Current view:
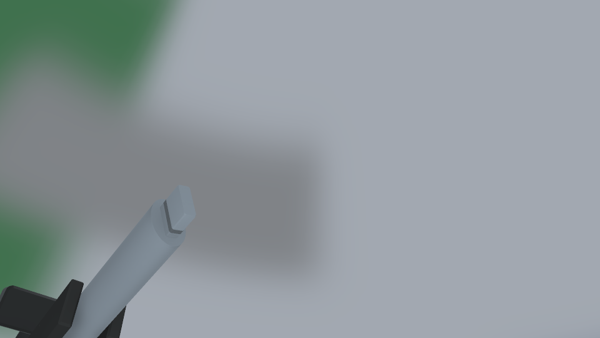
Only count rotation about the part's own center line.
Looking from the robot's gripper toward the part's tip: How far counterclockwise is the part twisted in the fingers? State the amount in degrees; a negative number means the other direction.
-17.6

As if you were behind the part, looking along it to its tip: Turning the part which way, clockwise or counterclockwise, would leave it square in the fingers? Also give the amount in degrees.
counterclockwise, 17.6°

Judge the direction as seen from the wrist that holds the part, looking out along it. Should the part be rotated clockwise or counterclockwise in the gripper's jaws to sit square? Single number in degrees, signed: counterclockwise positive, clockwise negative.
17.6

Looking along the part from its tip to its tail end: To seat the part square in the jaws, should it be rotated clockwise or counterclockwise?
clockwise
